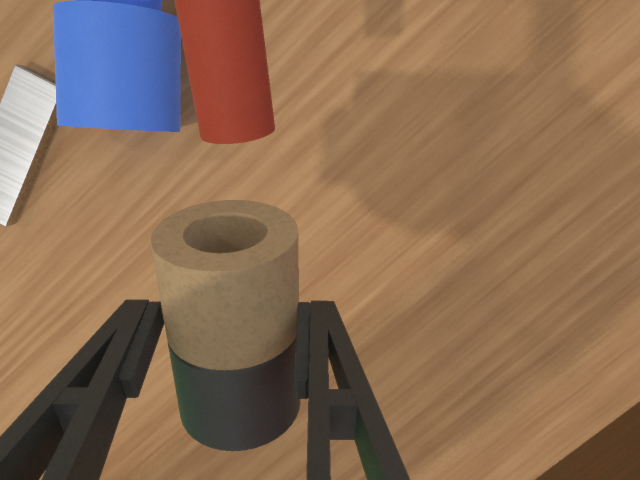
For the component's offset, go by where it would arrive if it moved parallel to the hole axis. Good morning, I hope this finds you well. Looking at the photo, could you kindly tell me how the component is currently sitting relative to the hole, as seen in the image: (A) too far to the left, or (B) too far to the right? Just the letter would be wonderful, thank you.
B
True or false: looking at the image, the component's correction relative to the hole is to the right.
False
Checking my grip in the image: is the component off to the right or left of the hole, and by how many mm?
Right, 3.2 mm
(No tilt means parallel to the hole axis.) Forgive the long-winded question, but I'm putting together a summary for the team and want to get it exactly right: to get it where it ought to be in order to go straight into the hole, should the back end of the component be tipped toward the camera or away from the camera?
Toward
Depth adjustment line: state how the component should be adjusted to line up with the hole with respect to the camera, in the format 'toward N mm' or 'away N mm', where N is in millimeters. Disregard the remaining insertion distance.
toward 14.0 mm
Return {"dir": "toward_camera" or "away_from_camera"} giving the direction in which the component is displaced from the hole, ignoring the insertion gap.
{"dir": "away_from_camera"}
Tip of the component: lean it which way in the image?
Left
